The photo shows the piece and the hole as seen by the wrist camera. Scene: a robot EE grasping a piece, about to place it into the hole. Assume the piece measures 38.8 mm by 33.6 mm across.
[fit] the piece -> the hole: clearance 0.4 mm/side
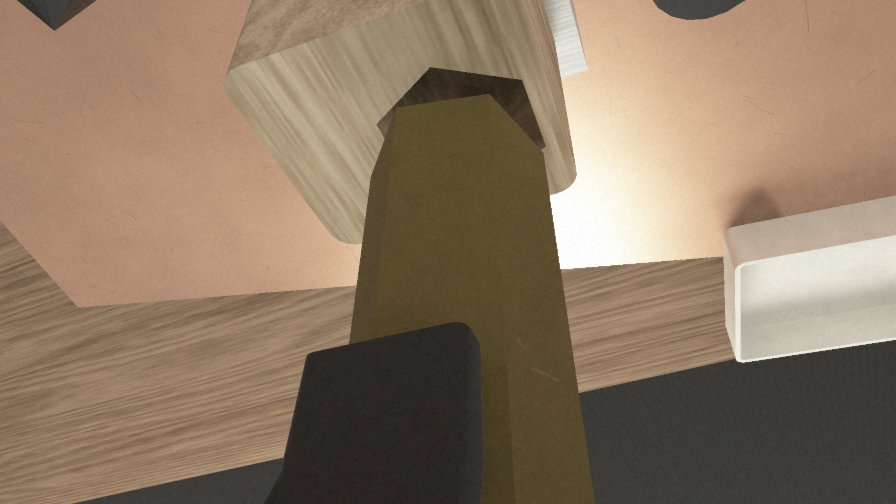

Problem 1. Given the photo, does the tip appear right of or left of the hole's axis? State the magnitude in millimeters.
Left, 1.5 mm
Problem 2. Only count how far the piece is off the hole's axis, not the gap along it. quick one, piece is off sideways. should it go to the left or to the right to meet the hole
to the right
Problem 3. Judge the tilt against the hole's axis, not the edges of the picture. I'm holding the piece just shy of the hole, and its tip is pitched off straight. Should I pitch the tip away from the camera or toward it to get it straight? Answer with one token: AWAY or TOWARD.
TOWARD
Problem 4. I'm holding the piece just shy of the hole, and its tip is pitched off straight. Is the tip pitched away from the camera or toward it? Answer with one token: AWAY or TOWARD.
AWAY
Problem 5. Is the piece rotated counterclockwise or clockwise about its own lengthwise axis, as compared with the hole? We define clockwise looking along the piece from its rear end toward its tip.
Counterclockwise
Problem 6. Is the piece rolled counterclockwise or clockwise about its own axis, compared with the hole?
Counterclockwise
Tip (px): [455, 164]
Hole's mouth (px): [462, 135]
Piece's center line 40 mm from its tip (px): [456, 301]
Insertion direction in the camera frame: [0.00, -0.76, 0.65]
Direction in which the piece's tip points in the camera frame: [0.01, -0.71, 0.70]
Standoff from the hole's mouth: 9.8 mm
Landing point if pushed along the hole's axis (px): [455, 135]
